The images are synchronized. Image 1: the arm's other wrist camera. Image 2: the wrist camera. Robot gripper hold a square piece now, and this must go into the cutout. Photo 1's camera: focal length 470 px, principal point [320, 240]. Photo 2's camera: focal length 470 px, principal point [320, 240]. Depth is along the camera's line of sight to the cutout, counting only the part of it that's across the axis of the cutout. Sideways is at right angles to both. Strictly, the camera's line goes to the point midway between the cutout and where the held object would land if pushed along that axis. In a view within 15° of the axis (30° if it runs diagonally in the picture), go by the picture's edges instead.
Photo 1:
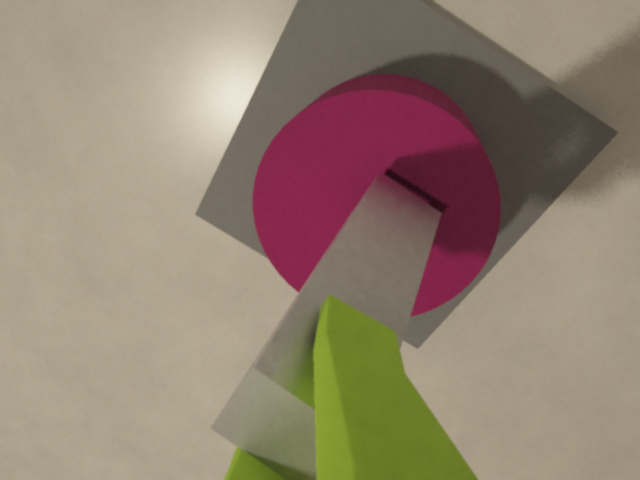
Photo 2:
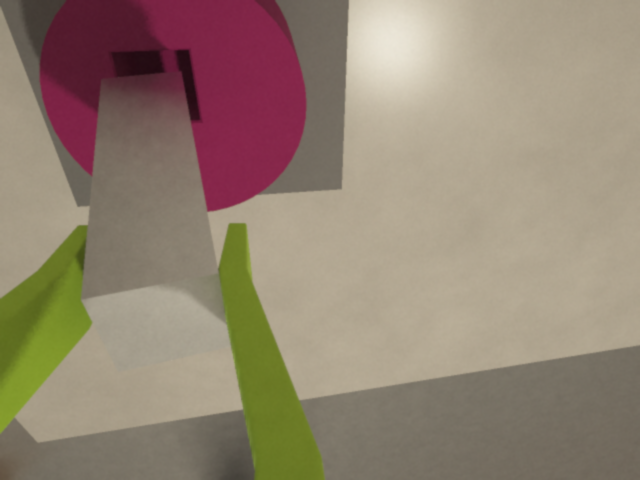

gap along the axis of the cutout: 12.2 mm

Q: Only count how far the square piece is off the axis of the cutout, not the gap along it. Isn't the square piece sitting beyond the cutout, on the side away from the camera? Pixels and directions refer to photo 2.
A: Yes
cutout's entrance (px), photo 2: [157, 88]
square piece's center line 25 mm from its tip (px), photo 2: [152, 142]

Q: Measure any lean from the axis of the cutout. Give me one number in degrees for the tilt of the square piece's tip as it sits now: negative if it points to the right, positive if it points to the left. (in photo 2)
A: +10.6°

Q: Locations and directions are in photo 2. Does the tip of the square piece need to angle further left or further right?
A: Further right
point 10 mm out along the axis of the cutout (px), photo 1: [396, 224]
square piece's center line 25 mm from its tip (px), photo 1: [375, 248]
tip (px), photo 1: [390, 218]
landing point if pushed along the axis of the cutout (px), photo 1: [392, 207]
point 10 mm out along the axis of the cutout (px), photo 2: [154, 97]
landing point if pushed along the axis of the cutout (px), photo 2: [155, 98]

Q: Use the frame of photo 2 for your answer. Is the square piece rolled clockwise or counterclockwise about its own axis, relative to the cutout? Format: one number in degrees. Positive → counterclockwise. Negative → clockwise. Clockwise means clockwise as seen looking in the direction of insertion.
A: -0.1
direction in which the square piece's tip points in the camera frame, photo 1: [0.34, -0.49, 0.80]

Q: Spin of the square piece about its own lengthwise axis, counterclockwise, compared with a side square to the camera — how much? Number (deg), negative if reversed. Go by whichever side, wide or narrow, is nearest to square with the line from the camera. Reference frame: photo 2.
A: +8.8
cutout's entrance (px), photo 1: [397, 215]
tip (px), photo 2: [150, 110]
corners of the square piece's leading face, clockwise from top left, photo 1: [380, 171], [441, 213], [400, 260], [344, 222]
